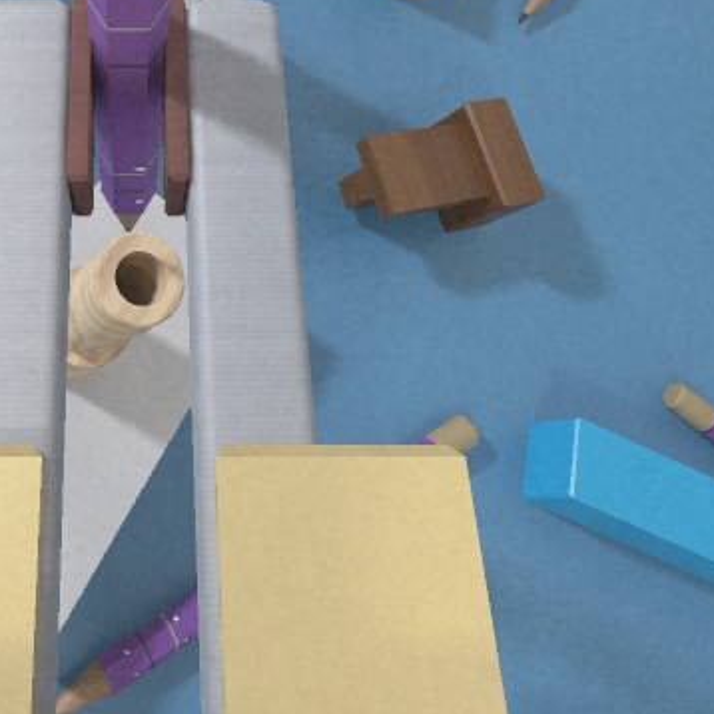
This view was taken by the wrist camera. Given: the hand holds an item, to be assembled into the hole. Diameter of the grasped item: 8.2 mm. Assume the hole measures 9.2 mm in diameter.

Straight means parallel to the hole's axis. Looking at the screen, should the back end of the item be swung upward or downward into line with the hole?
downward
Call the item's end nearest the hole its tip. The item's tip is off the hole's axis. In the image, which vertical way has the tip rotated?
Down
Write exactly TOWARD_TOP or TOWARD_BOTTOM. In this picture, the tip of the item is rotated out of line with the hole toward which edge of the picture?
TOWARD_BOTTOM
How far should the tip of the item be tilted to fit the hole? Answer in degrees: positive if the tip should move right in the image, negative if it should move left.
-16°
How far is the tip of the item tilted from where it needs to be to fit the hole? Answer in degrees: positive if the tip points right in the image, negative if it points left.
+16°
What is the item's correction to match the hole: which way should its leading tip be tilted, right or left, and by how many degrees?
Left, 16 degrees
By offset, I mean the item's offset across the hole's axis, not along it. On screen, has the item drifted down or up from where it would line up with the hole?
Up
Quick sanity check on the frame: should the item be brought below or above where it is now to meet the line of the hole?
Below
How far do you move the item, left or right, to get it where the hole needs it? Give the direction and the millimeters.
3.7 mm right
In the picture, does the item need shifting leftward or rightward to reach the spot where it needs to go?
It needs shifting rightward.
